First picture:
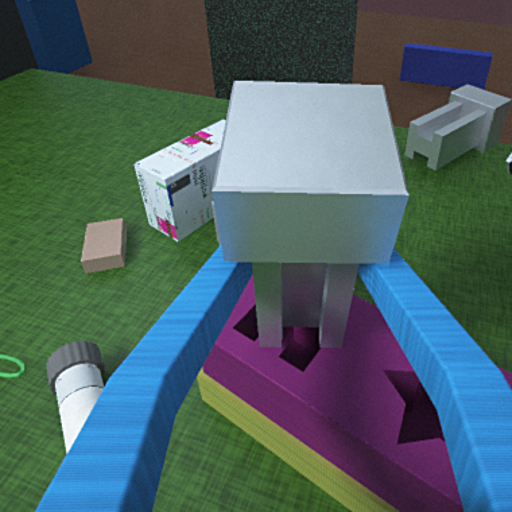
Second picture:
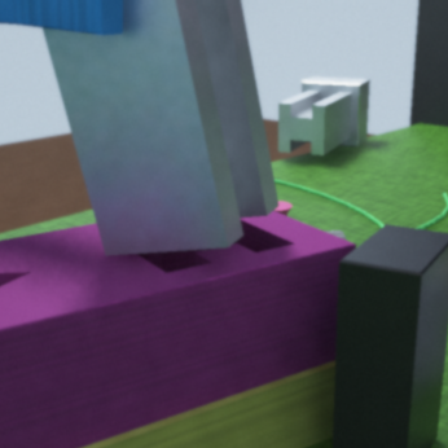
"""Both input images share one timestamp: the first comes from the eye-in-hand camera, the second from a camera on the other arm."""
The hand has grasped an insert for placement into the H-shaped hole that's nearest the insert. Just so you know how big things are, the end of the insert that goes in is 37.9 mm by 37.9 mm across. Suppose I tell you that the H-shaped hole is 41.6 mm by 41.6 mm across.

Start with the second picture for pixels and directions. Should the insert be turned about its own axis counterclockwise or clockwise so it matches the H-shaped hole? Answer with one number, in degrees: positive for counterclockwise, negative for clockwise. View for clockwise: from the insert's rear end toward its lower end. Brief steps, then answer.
Across its lower end, its midline runs from (140, 234) to (255, 225)
Matched to the H-shaped hole, that would run from (166, 222) to (229, 238)
So it's rolled about 35° counterclockwise
So: -35

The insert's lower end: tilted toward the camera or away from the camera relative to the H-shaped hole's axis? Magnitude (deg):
Toward, 4°

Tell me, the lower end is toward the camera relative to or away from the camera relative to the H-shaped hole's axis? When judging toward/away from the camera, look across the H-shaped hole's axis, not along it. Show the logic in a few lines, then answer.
The second picture: lower end at (196, 229), H-shaped hole at (197, 238)
The first picture: lower end at (300, 310), H-shaped hole at (292, 318)
Let g be the gap along the axis, d the offset away from the second picture's camera, and s the offset to the right in the second picture
s ≈ -0.3 mm
In the second picture it looks 2.4 mm out along the axis: 0.95 g + 0.31 d = 2.4
In the first picture it looks 4.3 mm across the axis (right is positive): -0.9 d - 0.43 s = 4.3
Solving: g = 4.0 mm, d = -4.6 mm
So: Toward

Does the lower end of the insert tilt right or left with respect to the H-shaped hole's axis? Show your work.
Lower end at (196, 229)
50 mm back along its center line: (154, 48)
If it were straight, that would be at (187, 46)
The difference has a component of 33.3 px left
At about 3.85 px/mm, that's 33.3 / 3.85 = 8.6 mm
Its rear end leans asin(8.6 / 50) = 10° that way, so its lower end points right
So: Right
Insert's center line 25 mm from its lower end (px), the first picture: (302, 282)
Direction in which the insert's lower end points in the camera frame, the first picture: [-0.05, 0.69, 0.72]
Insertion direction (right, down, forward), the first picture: [-0.02, 0.81, 0.58]
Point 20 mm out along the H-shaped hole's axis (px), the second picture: (194, 171)
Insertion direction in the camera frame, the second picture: [0.00, 0.91, 0.40]
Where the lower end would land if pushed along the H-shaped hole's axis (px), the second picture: (196, 243)
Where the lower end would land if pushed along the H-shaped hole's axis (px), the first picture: (300, 315)
